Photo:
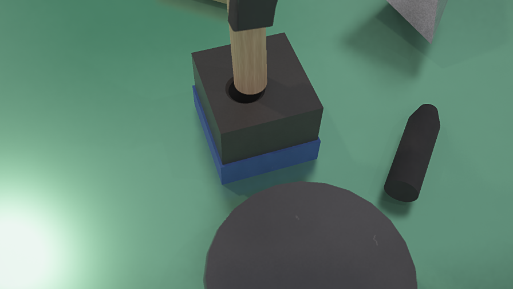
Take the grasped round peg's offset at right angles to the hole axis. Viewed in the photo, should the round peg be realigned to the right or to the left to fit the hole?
Left
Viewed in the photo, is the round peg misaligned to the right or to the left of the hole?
Right
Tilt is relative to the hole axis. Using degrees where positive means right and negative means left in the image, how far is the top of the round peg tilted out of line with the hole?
-3°
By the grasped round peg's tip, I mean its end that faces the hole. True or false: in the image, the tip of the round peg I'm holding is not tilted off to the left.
True
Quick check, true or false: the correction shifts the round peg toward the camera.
True
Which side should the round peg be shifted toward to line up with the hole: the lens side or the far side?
the lens side
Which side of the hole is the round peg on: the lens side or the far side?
the far side
